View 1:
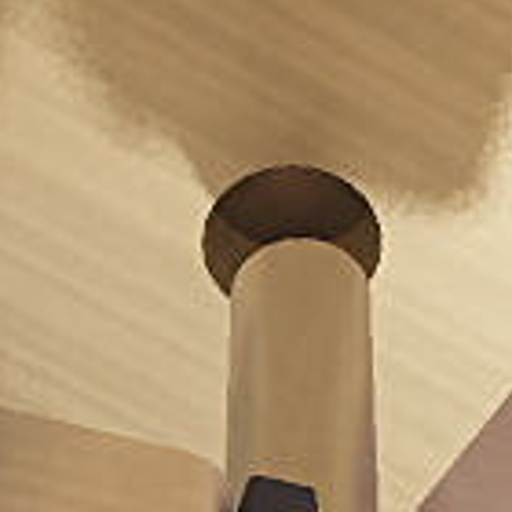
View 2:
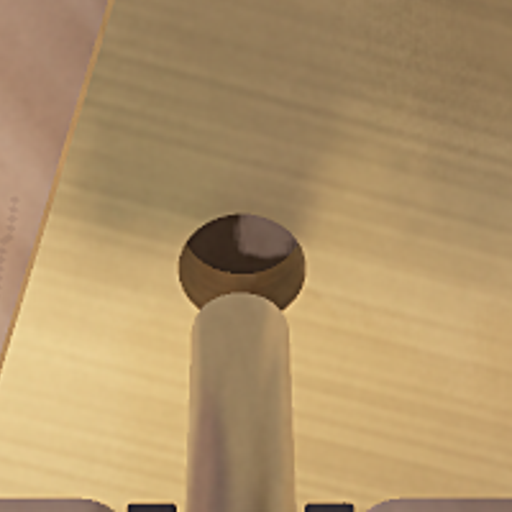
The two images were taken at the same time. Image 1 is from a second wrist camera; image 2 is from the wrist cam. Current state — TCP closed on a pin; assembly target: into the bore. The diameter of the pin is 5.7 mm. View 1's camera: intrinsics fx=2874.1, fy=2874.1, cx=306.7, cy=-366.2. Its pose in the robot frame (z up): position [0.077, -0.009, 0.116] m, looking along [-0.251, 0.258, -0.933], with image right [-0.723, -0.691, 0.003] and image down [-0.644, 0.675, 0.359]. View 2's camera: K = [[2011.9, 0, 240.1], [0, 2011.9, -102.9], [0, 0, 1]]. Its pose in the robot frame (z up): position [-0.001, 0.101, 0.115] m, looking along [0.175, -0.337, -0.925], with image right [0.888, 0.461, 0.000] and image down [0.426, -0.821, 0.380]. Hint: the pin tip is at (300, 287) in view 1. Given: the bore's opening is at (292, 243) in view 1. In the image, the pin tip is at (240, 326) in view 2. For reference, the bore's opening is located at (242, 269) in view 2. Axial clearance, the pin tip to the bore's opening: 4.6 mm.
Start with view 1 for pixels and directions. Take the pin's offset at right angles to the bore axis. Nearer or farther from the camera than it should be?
nearer
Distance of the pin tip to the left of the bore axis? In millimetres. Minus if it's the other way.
0
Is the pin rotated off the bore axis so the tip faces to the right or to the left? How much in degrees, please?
0°
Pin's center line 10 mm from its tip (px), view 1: (301, 437)
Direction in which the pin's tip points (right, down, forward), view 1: [0.00, -0.36, 0.93]
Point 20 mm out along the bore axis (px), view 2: (242, 483)
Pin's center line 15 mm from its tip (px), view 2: (240, 494)
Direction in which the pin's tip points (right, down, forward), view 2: [0.00, -0.38, 0.92]
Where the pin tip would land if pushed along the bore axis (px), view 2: (240, 282)
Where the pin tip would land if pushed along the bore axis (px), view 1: (300, 225)
